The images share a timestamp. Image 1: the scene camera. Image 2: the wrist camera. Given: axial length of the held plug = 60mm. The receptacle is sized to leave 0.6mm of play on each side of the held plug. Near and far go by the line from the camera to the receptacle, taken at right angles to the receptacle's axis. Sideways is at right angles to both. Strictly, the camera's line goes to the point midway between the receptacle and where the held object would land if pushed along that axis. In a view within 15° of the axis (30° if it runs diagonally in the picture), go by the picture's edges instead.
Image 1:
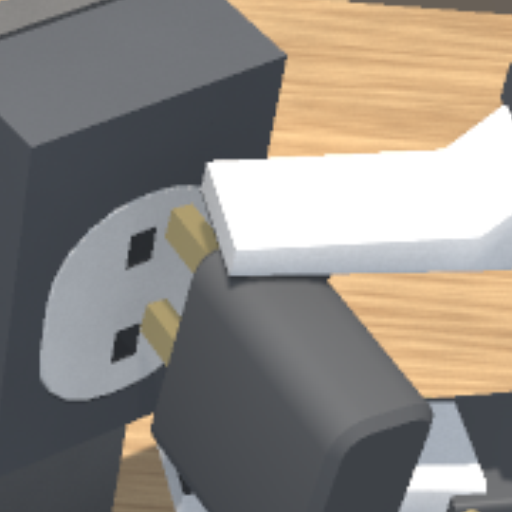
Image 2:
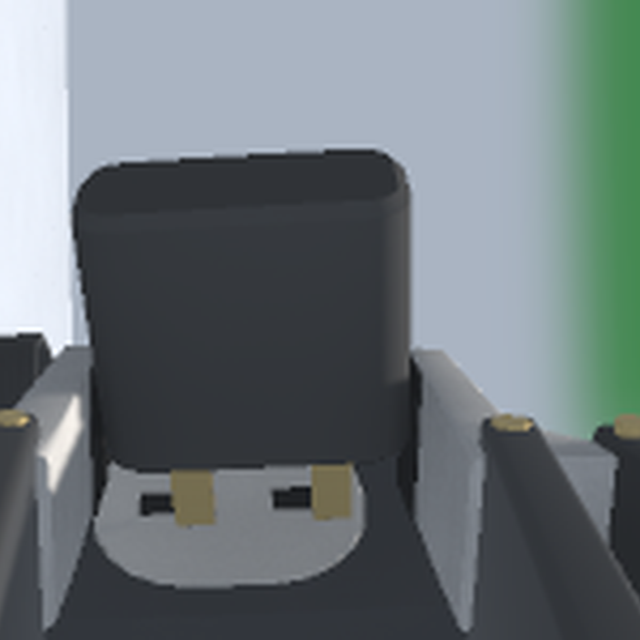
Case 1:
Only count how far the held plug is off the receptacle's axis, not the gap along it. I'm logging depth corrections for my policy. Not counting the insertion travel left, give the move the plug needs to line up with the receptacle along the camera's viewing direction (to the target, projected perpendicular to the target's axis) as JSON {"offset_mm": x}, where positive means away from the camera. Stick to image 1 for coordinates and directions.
{"offset_mm": 2}
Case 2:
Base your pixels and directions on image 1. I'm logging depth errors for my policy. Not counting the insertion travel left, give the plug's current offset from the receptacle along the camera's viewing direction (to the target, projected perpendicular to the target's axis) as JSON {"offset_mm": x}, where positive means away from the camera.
{"offset_mm": -2}
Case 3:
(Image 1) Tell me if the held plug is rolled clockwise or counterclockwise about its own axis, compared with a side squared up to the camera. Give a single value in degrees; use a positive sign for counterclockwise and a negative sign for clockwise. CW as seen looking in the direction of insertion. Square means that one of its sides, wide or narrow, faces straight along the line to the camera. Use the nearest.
-36
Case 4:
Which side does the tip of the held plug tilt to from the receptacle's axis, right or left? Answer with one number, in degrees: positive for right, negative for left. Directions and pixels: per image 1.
+5
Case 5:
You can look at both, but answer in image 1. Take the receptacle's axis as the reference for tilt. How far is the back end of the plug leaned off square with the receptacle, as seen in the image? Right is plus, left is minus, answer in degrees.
-5°
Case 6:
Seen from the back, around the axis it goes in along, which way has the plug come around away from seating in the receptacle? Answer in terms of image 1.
Clockwise
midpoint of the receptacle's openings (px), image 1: [133, 296]
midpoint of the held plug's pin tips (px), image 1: [164, 266]
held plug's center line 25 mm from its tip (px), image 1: [241, 366]
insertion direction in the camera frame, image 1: [-0.51, -0.62, 0.59]
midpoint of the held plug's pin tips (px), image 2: [264, 516]
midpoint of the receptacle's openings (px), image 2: [228, 501]
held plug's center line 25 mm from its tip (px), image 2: [255, 391]
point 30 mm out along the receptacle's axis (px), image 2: [224, 359]
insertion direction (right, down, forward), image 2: [0.03, 0.79, 0.61]
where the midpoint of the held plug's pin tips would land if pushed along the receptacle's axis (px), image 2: [264, 520]
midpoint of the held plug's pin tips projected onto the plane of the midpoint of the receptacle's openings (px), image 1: [160, 262]
